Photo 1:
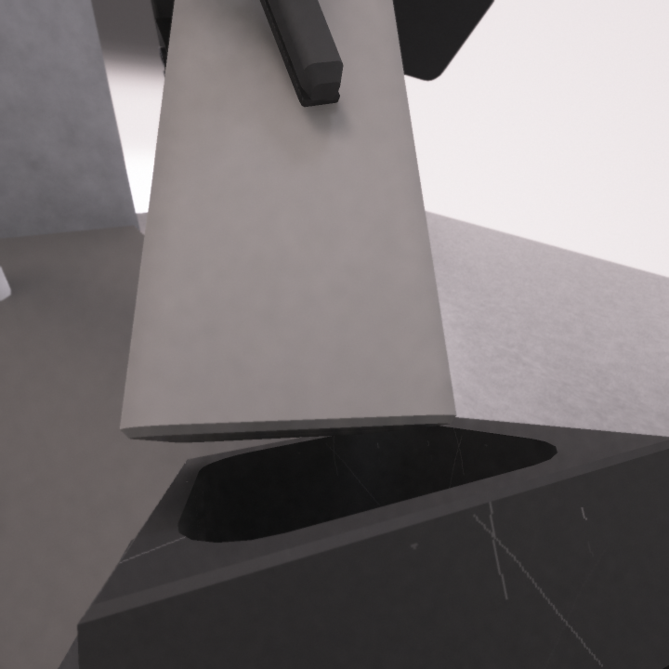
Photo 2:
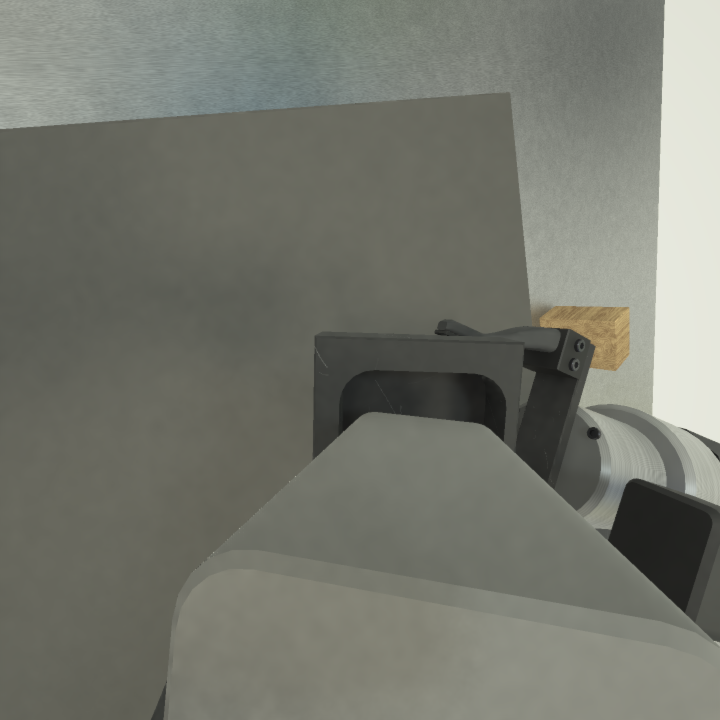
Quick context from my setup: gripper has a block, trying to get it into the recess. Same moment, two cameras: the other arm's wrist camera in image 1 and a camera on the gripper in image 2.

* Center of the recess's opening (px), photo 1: (347, 456)
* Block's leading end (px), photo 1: (291, 435)
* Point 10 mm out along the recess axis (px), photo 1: (339, 397)
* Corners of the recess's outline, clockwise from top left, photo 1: (203, 461), (407, 421), (598, 447), (160, 567)
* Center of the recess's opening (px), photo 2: (419, 452)
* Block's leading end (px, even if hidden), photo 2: (418, 488)
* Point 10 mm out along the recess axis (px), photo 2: (424, 466)
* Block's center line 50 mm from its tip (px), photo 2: (418, 590)
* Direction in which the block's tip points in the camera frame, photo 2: [0.16, 0.01, 0.99]
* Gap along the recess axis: 5.1 mm
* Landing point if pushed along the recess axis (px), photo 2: (416, 480)
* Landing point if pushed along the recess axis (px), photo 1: (295, 466)

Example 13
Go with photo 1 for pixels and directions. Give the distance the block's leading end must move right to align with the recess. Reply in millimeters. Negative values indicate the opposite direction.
8.9

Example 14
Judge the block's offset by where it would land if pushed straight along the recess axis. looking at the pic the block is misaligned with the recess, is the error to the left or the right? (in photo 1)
to the left

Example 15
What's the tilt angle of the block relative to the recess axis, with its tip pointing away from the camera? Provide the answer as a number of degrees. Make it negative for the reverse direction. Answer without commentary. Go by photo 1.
-9

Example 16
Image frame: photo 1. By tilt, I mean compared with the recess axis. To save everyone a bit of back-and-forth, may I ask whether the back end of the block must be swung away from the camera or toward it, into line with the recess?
Toward

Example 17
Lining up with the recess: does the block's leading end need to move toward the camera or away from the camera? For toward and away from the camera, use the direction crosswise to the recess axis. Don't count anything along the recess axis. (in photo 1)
Away

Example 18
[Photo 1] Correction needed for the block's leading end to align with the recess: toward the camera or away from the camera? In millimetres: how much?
Away, 1.4 mm

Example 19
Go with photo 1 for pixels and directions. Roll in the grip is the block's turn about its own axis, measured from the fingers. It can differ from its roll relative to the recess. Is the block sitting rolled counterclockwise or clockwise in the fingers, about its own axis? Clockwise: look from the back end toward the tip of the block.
Clockwise

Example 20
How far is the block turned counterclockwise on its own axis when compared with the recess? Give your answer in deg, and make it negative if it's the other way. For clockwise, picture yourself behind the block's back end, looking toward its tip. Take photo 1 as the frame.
-3

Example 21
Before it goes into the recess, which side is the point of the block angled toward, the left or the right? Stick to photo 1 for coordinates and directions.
It's angled toward the left.

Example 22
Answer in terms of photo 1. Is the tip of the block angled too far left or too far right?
Too far left

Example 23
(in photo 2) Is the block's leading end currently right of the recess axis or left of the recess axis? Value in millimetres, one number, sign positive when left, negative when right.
3.6
